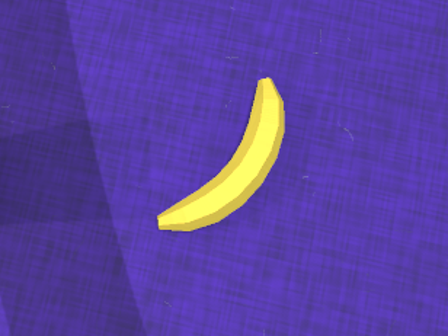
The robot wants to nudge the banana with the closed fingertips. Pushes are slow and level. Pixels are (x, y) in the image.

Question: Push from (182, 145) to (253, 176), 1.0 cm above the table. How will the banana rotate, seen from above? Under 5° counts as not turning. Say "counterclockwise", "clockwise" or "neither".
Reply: counterclockwise
